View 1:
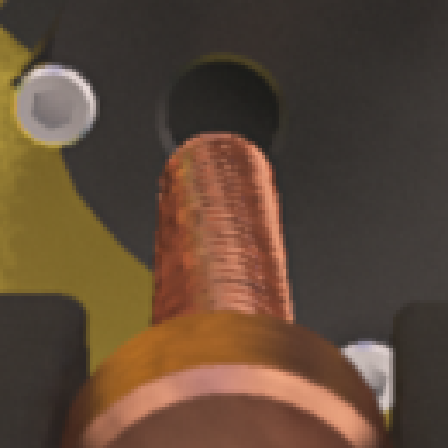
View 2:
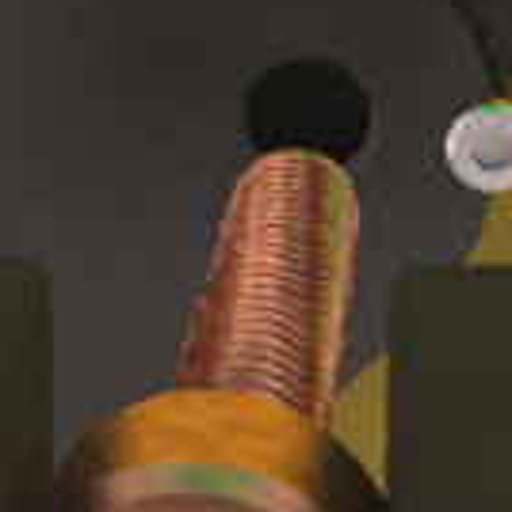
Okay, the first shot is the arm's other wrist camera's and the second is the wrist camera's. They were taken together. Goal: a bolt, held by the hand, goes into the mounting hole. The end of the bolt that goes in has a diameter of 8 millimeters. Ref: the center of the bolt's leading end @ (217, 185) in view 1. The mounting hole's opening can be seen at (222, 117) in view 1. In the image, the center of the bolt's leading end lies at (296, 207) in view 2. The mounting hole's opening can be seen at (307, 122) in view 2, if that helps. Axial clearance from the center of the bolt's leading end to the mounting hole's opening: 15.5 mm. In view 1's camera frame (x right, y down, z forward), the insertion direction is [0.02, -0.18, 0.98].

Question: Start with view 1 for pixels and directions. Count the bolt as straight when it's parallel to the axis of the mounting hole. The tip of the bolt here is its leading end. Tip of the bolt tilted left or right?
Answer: Left
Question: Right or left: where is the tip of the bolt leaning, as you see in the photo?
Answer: left
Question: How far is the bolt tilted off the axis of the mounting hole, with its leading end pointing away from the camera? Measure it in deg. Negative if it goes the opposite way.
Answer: 1
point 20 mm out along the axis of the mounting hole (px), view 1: (203, 210)
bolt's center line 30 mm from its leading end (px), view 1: (223, 388)
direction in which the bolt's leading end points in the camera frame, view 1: [-0.06, -0.17, 0.98]
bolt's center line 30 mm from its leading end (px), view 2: (239, 460)
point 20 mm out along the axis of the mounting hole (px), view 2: (306, 234)
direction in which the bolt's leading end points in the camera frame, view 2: [0.10, -0.18, 0.98]
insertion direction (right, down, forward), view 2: [0.02, -0.18, 0.98]
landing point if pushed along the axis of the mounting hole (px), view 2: (298, 123)
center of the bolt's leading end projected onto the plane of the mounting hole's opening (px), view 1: (230, 117)
